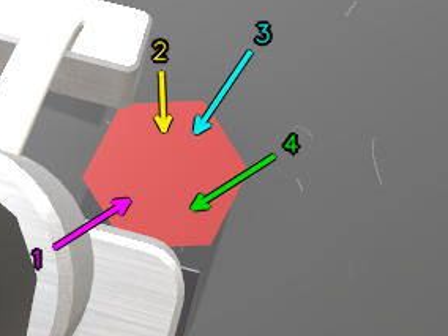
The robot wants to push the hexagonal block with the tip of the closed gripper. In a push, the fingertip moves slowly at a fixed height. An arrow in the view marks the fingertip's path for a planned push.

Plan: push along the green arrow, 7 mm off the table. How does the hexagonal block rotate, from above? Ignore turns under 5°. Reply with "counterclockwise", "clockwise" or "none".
clockwise
